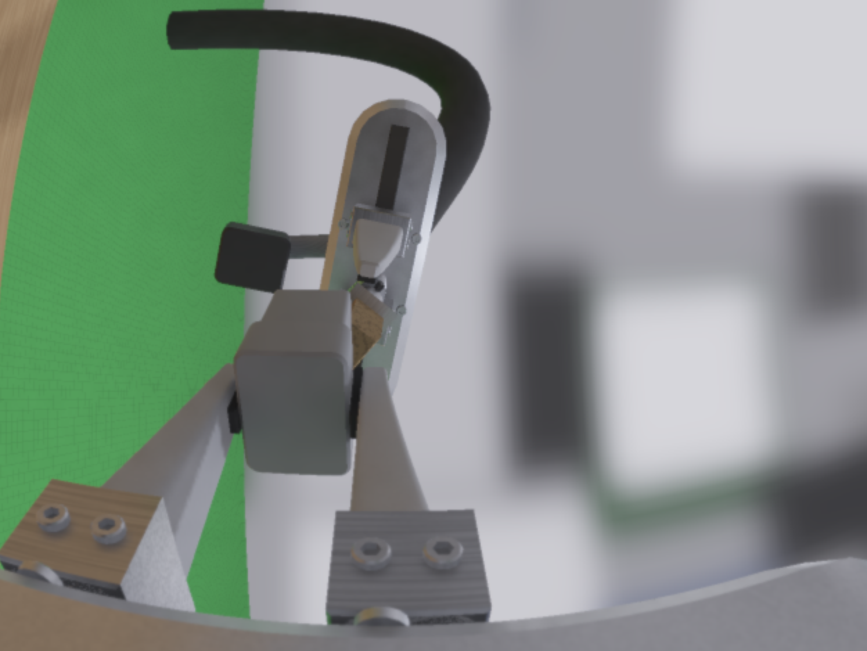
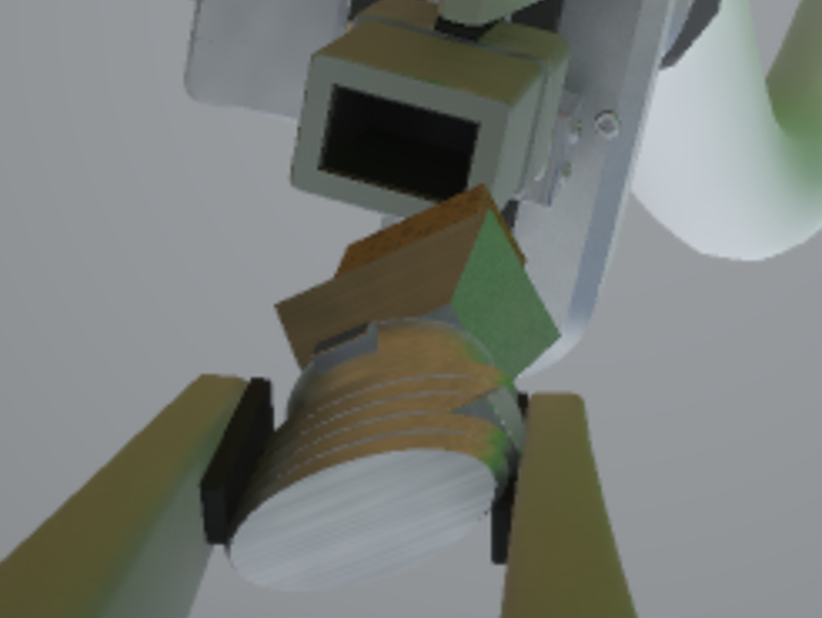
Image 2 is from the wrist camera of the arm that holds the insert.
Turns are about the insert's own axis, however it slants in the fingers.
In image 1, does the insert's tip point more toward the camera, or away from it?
Toward
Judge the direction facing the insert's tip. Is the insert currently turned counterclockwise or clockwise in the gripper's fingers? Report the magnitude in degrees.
Clockwise, 28°
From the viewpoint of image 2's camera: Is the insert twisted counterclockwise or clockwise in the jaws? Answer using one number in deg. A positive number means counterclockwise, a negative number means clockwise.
28
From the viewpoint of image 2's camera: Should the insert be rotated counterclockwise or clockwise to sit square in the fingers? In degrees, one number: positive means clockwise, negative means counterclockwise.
28
